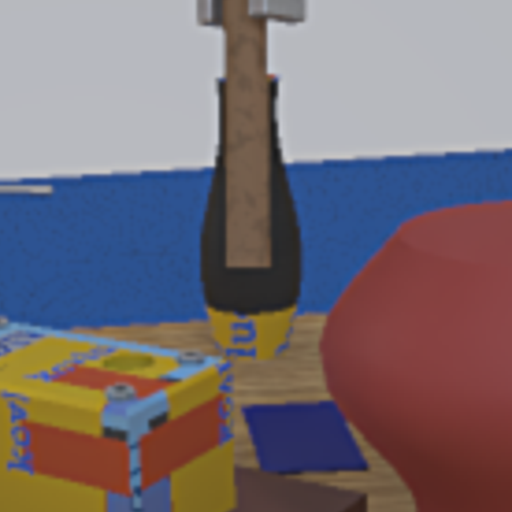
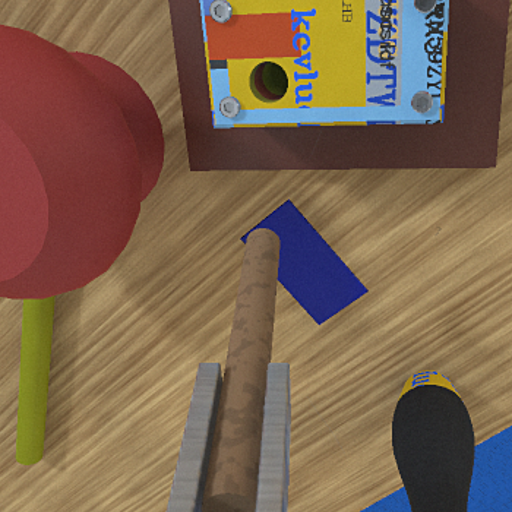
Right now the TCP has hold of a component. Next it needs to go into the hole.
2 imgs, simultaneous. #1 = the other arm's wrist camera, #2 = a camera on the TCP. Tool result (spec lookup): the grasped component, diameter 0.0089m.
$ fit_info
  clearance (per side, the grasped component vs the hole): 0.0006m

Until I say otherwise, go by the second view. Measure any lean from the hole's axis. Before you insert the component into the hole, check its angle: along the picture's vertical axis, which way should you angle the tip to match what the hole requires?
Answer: Down

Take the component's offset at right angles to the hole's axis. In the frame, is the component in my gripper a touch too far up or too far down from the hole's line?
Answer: down

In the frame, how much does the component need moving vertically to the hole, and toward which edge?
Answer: 39 mm, toward the top edge

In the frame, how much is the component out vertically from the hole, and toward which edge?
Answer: 39 mm, toward the bottom edge

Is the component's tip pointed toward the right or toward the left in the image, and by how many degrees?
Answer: Toward the left, 7°

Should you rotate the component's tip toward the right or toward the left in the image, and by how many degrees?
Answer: Toward the right, 7°

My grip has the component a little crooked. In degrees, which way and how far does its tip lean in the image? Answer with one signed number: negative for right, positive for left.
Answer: 7°
